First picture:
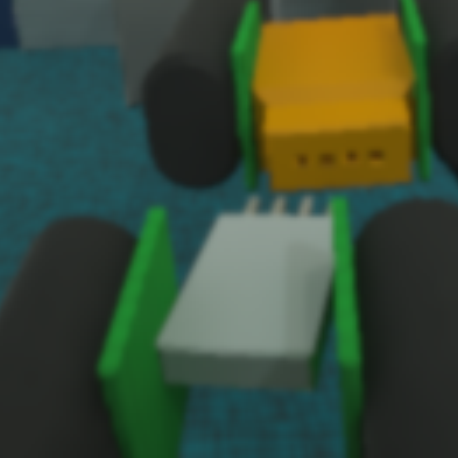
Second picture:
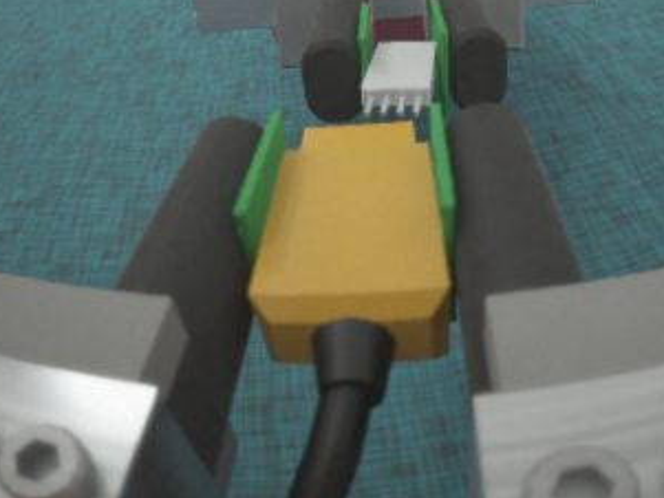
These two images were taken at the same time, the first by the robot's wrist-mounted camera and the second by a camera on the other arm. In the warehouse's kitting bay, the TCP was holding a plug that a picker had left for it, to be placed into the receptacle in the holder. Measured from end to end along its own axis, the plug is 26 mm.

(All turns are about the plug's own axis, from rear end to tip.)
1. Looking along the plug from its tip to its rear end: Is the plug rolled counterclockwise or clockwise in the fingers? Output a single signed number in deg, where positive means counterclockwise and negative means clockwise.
0
